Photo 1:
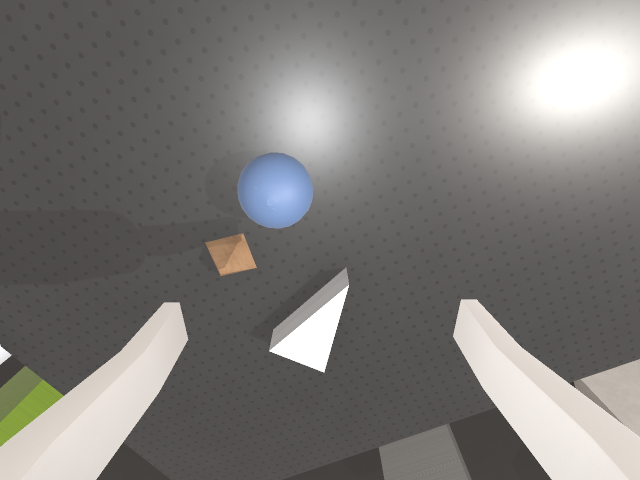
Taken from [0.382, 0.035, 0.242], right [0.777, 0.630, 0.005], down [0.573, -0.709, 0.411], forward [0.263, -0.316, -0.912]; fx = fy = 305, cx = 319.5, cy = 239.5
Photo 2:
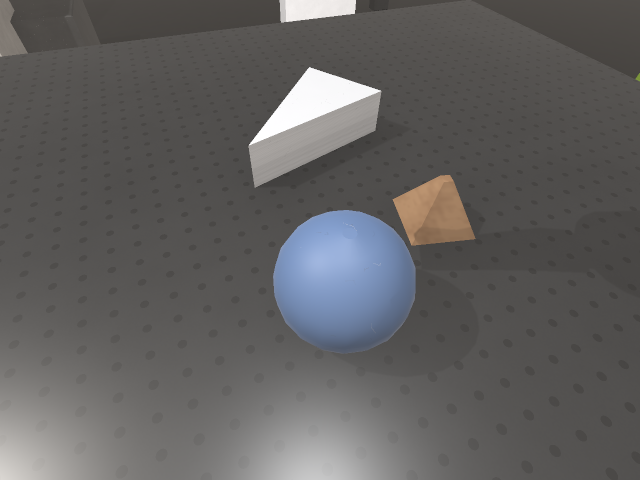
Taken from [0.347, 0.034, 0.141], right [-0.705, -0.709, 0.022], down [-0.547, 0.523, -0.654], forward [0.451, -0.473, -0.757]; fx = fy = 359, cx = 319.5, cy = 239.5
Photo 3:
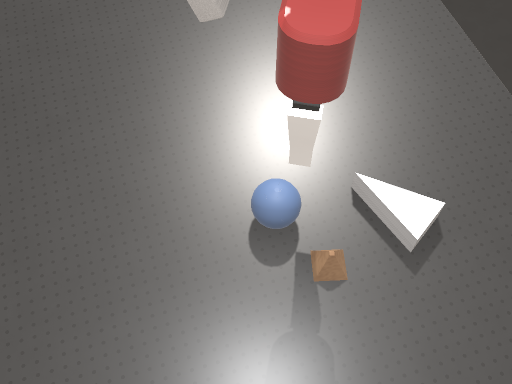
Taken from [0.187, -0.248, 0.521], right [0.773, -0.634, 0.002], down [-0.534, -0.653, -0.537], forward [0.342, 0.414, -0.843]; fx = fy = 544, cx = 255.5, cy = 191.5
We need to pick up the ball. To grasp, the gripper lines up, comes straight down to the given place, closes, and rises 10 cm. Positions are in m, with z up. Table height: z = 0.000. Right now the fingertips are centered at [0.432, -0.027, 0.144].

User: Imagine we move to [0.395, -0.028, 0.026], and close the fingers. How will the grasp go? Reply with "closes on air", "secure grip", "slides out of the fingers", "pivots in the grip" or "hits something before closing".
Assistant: secure grip

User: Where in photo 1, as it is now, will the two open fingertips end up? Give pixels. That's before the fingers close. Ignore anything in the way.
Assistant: [201, 190] and [353, 188]

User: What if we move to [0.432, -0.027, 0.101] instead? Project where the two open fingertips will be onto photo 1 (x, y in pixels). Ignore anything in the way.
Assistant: [215, 269] and [421, 267]

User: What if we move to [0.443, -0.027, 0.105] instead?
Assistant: [231, 283] and [439, 280]
